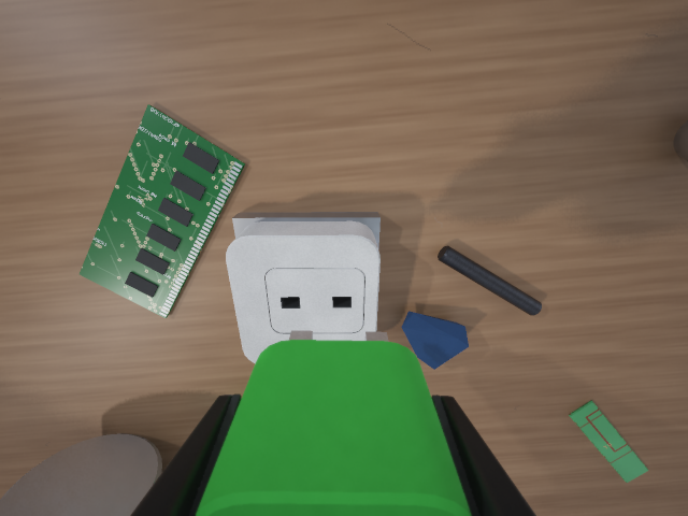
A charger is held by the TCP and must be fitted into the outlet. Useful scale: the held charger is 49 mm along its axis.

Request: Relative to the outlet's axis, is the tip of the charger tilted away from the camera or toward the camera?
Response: Away
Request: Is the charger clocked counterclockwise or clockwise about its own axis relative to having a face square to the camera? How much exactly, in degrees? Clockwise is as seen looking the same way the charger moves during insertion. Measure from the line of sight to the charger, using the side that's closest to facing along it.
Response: 0°
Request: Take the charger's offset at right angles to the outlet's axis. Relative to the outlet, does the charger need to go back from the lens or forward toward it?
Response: Back from the lens, 12.0 mm.
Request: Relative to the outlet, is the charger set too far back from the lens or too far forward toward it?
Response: Too far forward toward the lens, 12.0 mm.
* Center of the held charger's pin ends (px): (339, 335)
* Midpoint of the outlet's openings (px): (316, 302)
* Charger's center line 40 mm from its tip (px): (335, 480)
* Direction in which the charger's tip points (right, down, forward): [0.00, -0.38, 0.93]
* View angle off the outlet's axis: 34°
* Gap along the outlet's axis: 0.0351 m
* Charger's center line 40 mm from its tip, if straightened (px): (337, 486)
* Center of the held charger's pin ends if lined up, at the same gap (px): (307, 364)
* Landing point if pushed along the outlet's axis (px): (339, 279)
